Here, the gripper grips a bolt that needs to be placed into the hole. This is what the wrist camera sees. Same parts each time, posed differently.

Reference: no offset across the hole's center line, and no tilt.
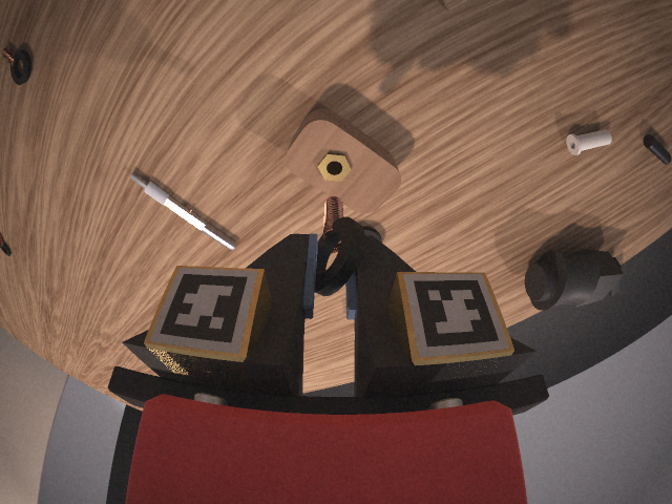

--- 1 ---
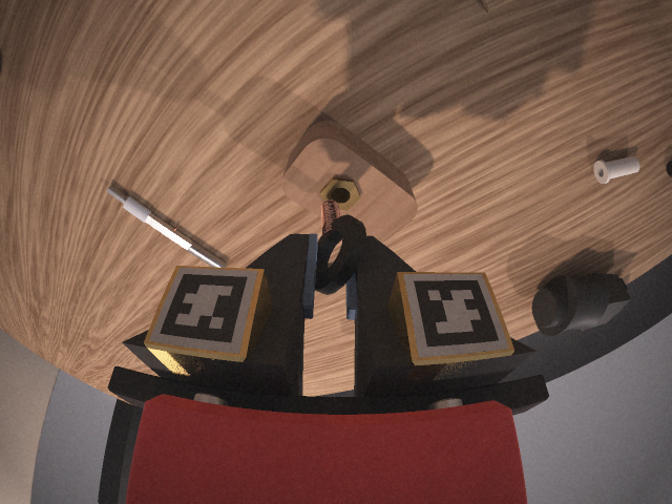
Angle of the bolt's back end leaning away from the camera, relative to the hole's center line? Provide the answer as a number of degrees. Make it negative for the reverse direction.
-6.7
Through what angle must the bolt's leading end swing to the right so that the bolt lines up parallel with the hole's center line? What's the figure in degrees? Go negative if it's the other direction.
4.0
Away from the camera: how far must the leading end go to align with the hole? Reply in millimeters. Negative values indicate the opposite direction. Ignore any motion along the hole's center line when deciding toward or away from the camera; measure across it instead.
-3
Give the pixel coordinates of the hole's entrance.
(340, 195)
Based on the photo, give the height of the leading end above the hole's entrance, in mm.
3 mm

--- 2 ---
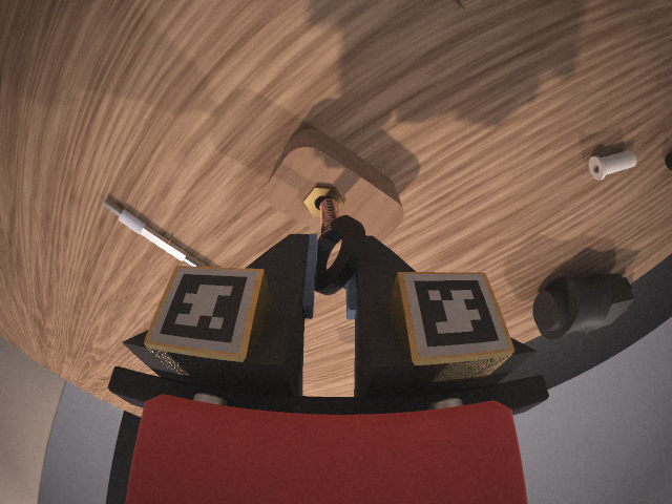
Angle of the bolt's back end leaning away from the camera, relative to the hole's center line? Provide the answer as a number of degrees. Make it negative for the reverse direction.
-3.4
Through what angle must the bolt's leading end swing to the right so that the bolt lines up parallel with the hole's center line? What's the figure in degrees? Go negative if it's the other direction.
4.2
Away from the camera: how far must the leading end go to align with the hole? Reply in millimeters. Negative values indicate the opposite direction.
0
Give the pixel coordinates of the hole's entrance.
(324, 203)
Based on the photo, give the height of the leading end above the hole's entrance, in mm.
1 mm

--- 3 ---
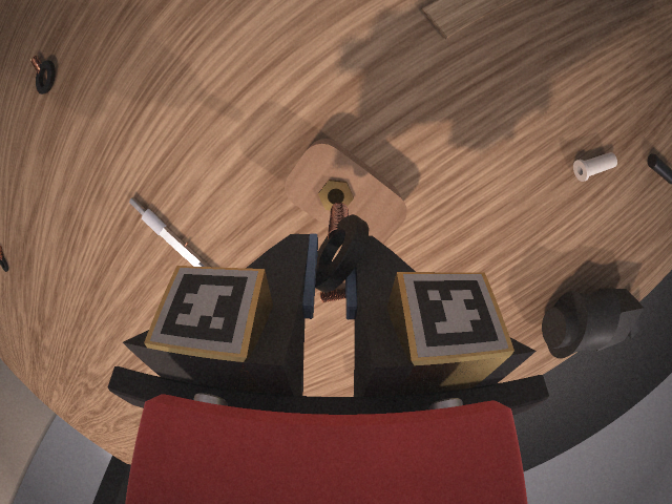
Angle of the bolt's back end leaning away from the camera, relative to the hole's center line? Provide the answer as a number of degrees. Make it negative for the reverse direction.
6.6
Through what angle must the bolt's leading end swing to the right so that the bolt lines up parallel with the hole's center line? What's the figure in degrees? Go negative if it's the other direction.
0.6
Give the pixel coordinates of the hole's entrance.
(335, 196)
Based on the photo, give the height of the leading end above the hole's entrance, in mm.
14 mm

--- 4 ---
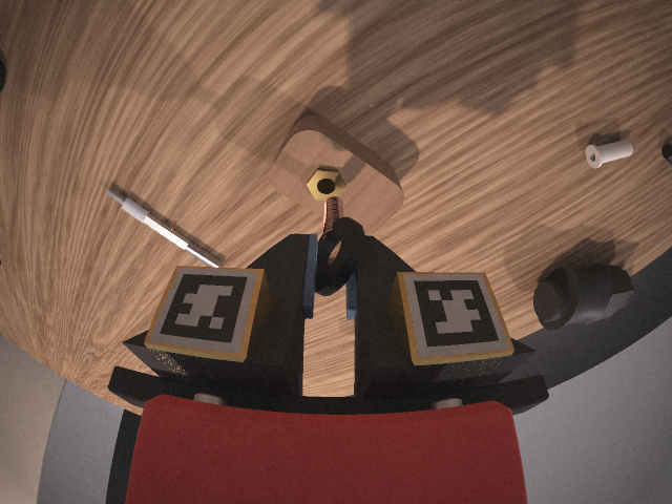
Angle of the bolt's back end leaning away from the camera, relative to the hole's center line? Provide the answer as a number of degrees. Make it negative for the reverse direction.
0.0
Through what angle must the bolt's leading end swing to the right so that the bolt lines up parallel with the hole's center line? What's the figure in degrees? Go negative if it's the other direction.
0.0
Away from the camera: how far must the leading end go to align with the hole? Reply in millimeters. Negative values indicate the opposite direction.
-2
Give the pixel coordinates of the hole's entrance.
(326, 186)
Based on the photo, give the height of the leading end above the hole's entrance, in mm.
7 mm

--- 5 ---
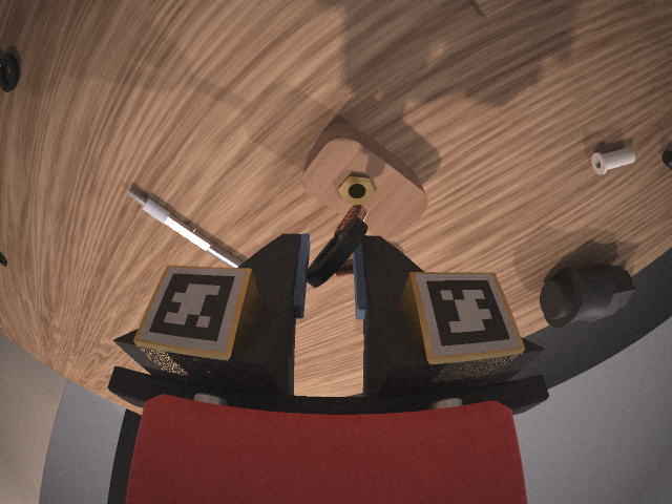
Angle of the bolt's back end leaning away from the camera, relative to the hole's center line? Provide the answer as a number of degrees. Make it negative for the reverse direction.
-11.5
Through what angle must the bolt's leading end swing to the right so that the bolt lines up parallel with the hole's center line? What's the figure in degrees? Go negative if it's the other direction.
-17.2
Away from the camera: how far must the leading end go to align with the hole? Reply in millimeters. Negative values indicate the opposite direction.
-1
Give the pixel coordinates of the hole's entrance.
(357, 191)
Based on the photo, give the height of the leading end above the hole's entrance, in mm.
11 mm

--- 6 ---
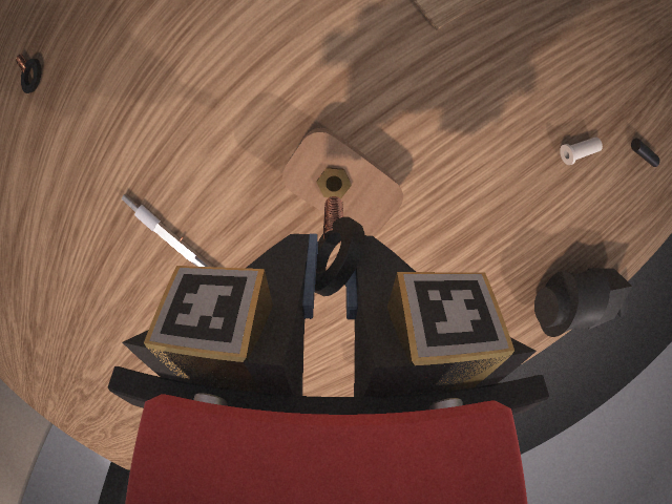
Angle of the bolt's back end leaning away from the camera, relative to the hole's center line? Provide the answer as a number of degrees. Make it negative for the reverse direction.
13.5
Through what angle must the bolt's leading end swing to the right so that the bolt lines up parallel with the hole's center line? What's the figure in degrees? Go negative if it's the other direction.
-2.6
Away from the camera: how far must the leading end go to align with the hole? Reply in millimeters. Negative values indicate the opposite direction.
-1
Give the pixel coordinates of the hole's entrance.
(333, 183)
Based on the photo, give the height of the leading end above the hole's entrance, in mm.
18 mm

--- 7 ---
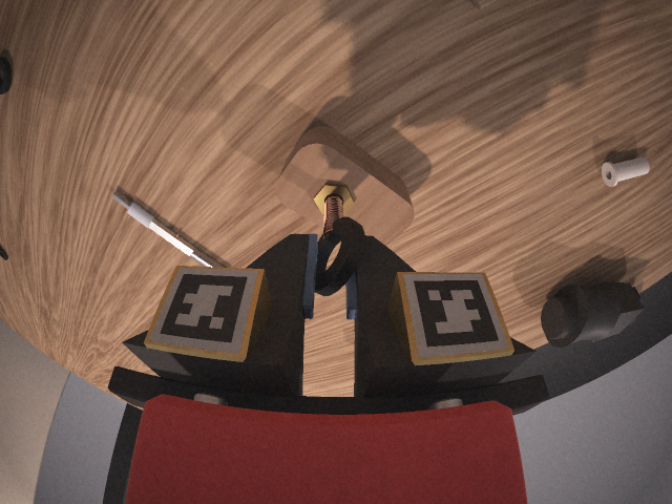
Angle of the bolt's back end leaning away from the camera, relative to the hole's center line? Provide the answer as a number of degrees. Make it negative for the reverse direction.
0.0
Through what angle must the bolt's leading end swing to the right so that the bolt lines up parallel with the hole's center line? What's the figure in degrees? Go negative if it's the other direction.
2.6
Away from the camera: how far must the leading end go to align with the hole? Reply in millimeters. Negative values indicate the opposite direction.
0
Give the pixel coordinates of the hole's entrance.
(334, 201)
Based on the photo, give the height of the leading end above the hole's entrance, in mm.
1 mm
